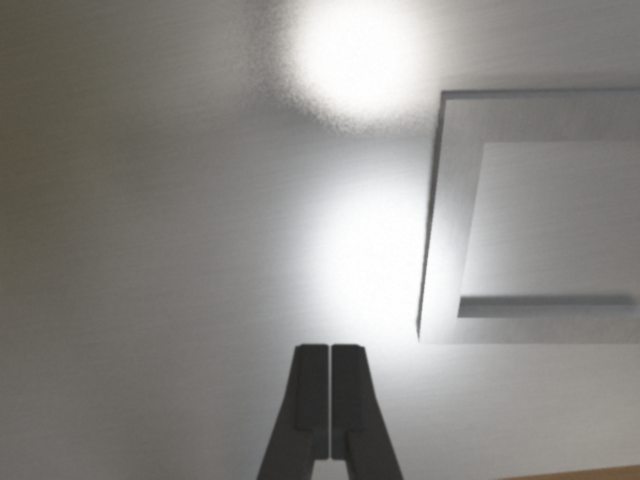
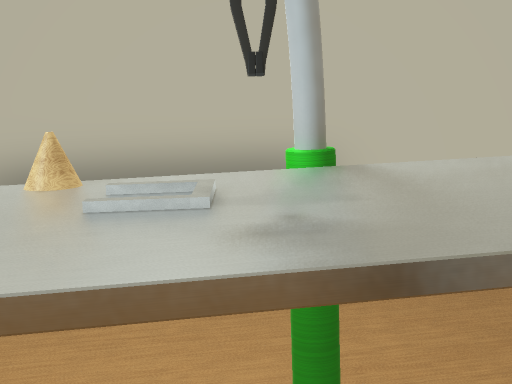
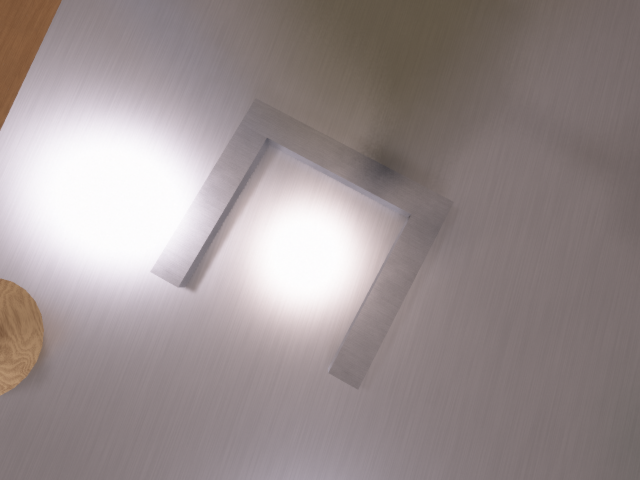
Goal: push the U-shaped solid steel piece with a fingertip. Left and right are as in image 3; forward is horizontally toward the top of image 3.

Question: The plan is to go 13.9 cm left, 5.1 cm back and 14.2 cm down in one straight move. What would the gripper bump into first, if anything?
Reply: The U-shaped solid steel piece
